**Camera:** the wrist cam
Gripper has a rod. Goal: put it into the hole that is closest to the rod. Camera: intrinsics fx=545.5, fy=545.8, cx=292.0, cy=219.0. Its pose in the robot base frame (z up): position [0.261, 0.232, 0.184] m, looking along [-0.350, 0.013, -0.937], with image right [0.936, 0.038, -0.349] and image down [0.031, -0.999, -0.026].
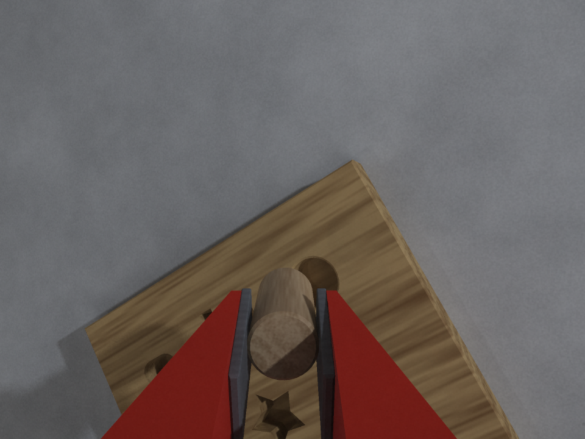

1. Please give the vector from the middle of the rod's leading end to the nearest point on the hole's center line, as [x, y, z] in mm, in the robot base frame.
[-2.2, 0.1, 0.0]
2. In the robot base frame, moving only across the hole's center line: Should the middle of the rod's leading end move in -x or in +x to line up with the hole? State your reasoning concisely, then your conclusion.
Move down in the image ≈ -0.8 mm, along [0.32, -0.95, 0.00]
Move away from the camera ≈ 2.1 mm, along [-0.95, -0.32, 0.00]
x: -0.8 × 0.32 + 2.1 × -0.95 = -2.3 mm
Answer: -x
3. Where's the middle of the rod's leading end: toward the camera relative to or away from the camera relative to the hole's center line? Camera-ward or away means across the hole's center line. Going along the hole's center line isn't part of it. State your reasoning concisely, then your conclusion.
Tip at (285, 293), hole at (313, 283)
Gap along the axis ≈ 30.9 mm
Pushed straight in, it lands at (319, 283)
Its miss has a component of 5.9 px toward the camera
Scale that way ≈ 2.88 px/mm
Offset = 5.9 / 2.88 = 2.0 mm
Answer: toward
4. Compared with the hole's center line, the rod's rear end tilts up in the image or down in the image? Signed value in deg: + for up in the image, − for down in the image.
-15
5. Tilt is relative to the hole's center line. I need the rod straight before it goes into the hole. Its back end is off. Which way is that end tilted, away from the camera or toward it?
Toward the camera.
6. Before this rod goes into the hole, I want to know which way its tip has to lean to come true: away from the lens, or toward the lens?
Toward the lens
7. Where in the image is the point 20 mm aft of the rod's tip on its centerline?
(284, 317)
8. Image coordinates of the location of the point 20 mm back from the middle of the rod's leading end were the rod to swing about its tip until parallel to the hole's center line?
(255, 301)
